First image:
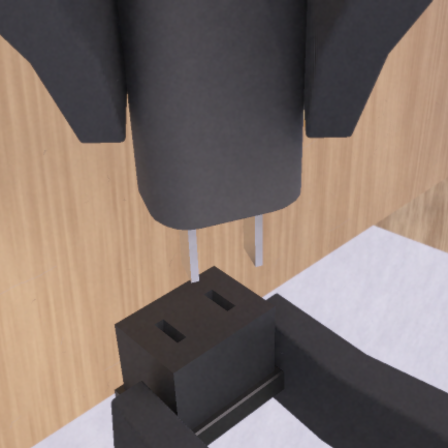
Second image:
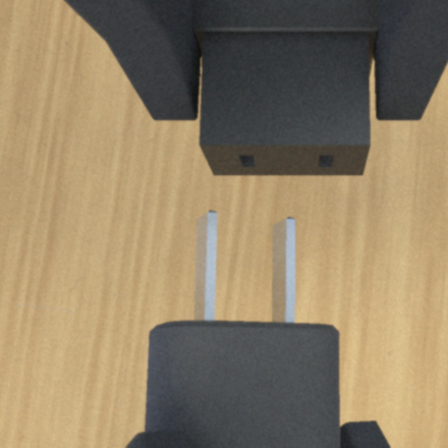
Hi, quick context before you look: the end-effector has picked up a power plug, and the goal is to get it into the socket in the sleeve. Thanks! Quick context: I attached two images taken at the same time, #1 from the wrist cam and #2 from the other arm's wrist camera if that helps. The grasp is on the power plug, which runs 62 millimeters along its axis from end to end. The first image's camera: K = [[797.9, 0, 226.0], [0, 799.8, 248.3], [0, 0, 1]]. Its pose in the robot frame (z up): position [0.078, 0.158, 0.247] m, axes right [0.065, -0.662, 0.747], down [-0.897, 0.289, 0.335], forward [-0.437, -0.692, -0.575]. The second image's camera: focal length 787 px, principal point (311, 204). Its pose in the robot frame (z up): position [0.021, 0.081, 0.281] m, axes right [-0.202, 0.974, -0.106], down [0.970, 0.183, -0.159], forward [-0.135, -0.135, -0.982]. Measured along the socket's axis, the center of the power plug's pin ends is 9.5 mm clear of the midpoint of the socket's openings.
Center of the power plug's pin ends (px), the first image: (222, 265)
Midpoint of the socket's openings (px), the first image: (195, 315)
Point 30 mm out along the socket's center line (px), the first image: (186, 185)
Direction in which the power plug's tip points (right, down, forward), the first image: [0.03, 0.79, 0.61]
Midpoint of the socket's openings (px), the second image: (286, 161)
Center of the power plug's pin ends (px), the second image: (246, 217)
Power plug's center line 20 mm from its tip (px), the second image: (243, 345)
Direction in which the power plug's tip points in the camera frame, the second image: [0.00, -0.98, 0.22]
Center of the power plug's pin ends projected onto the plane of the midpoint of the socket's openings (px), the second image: (247, 159)
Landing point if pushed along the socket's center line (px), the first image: (223, 303)
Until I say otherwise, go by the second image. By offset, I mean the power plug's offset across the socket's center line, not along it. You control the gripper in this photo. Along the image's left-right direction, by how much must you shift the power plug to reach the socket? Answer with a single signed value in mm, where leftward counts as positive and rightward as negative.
-6.4 mm
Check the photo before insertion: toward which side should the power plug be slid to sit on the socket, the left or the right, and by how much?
The right, 6.4 mm
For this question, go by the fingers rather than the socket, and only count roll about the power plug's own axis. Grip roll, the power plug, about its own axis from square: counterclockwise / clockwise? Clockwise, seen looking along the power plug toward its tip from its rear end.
Counterclockwise
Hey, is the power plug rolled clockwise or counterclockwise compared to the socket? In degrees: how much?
23° clockwise
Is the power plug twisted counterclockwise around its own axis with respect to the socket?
No
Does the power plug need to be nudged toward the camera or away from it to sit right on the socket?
Away from it
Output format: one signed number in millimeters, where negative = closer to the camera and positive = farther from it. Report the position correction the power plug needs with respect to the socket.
0.9
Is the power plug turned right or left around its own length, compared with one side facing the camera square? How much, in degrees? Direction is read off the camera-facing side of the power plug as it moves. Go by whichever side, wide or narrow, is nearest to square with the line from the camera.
18° right
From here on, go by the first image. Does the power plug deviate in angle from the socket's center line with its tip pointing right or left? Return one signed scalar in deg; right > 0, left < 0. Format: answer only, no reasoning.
0
